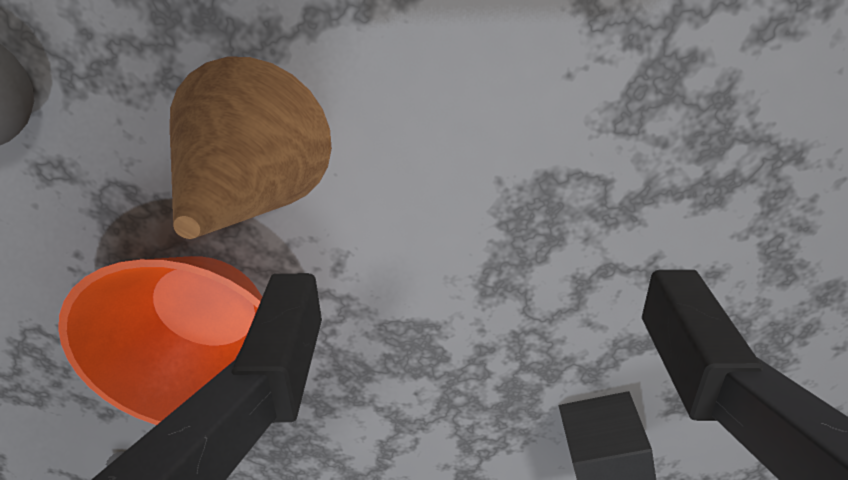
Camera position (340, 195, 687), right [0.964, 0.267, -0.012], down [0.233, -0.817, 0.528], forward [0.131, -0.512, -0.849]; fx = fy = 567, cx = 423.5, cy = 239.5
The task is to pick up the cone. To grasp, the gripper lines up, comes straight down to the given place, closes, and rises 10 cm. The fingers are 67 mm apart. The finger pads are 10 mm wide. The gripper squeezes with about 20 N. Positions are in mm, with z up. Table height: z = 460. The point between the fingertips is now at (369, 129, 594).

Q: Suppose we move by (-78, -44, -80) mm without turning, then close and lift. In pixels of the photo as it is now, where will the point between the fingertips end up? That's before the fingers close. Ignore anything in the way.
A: (209, 201)

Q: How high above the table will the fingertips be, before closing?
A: 54 mm

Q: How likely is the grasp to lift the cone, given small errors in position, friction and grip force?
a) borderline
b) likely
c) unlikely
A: b

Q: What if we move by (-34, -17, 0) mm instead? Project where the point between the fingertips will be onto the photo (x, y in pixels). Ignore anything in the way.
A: (303, 322)

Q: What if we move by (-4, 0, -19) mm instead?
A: (457, 242)
